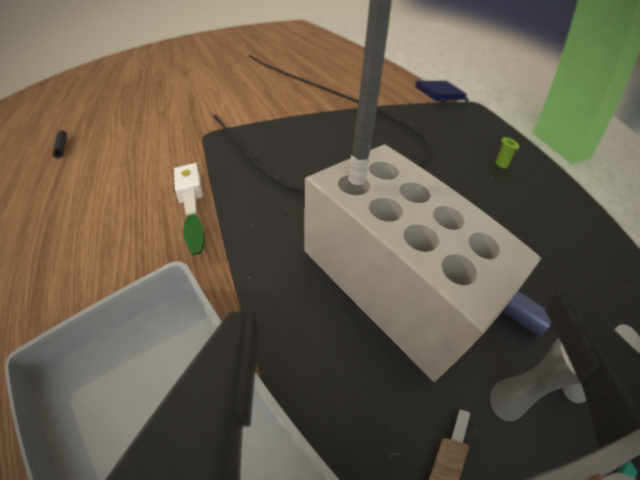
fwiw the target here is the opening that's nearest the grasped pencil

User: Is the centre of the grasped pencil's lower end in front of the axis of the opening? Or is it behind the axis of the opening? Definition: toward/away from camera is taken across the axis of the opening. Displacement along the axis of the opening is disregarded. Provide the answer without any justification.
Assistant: in front
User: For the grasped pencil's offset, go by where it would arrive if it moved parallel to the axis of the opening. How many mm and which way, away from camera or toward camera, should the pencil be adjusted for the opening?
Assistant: 3.3 mm away from the camera.
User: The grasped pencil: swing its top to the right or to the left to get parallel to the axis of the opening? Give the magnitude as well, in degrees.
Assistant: 0°
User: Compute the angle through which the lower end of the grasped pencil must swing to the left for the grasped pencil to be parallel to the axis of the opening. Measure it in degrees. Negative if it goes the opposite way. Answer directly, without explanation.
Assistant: 0
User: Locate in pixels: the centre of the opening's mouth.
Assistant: (354, 184)
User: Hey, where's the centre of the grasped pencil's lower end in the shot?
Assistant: (356, 181)
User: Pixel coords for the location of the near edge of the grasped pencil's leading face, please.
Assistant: (356, 185)
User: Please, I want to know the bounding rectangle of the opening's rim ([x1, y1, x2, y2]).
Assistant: [337, 174, 370, 195]
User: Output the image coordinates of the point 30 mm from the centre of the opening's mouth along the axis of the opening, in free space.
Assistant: (362, 125)
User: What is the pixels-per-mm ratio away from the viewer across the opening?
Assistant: 1.4
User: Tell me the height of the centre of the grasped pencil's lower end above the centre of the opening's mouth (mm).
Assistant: 4.6 mm
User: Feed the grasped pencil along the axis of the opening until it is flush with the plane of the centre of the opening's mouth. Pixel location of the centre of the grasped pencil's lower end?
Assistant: (355, 189)
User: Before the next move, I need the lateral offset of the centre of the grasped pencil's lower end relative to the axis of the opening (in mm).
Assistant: 3.5 mm
